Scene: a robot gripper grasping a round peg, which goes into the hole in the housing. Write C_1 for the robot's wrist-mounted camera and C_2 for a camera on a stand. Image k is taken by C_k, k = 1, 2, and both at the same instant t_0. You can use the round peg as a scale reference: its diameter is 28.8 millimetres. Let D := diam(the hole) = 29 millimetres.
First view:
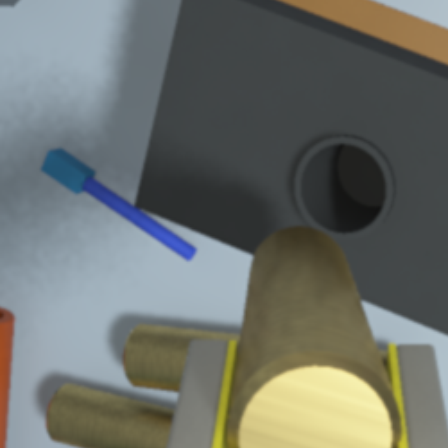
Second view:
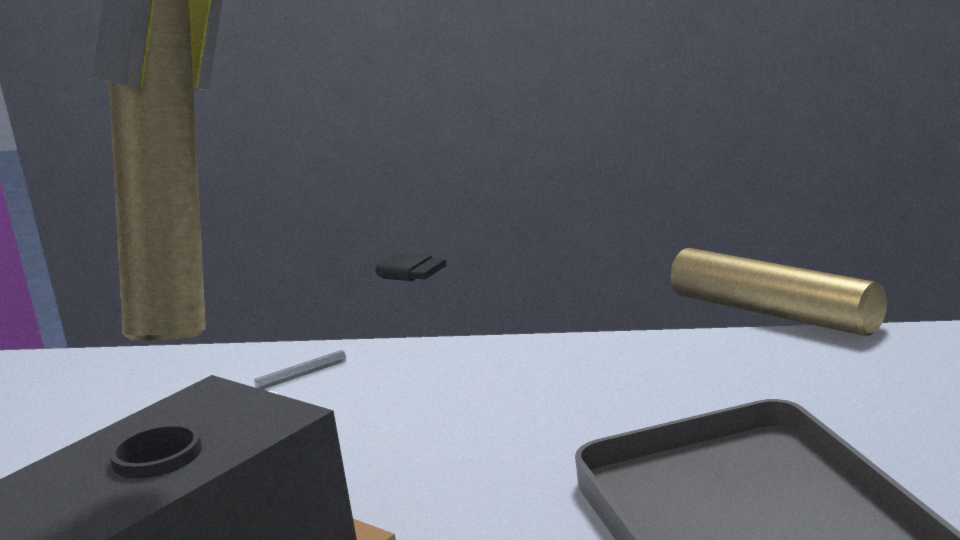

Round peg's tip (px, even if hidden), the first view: (299, 274)
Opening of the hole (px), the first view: (343, 189)
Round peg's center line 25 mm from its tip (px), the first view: (301, 295)
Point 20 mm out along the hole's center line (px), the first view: (328, 199)
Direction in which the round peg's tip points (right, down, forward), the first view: [-0.05, -0.36, 0.93]
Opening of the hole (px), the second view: (154, 444)
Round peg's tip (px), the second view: (164, 336)
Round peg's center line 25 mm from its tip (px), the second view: (161, 266)
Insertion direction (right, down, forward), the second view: [0.12, 0.94, 0.33]
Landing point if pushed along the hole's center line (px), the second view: (190, 450)
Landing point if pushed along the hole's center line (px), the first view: (336, 241)
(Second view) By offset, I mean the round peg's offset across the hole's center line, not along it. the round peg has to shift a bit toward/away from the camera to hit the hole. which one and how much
away, 12.8 mm
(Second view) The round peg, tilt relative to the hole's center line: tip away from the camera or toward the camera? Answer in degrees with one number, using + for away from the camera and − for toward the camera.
-14.6
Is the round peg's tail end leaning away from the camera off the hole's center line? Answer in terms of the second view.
Yes
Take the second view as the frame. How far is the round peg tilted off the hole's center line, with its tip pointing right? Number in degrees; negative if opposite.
-9.5
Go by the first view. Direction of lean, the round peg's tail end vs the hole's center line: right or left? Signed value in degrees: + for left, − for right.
-17.3
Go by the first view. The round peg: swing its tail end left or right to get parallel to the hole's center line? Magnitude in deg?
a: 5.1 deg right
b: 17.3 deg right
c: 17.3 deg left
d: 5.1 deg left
c
